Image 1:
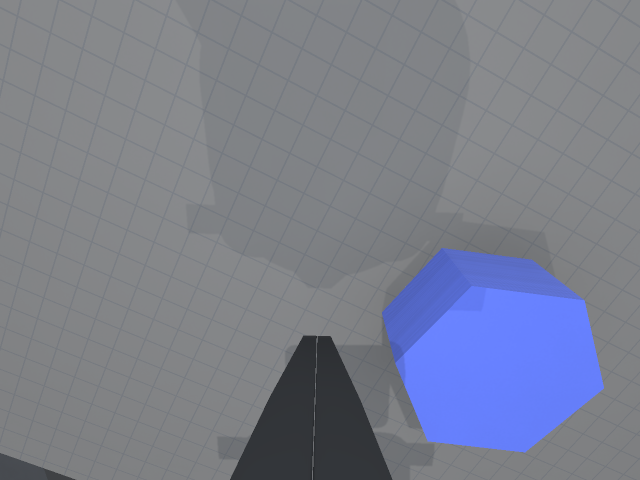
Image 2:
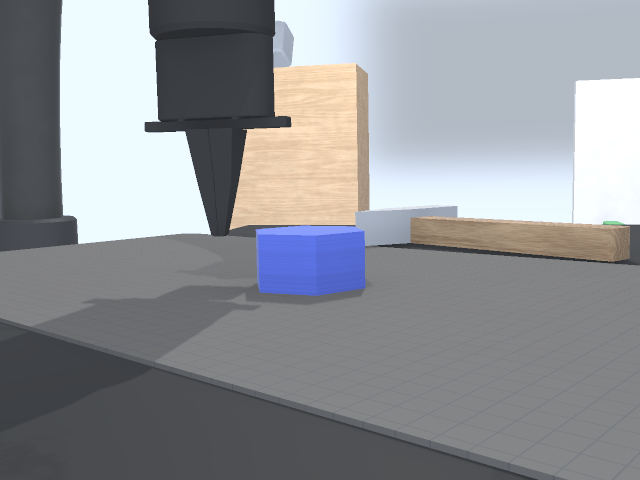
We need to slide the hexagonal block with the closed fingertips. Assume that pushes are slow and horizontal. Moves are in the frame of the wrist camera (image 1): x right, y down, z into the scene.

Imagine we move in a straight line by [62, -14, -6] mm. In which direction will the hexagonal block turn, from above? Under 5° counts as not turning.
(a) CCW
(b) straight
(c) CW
c
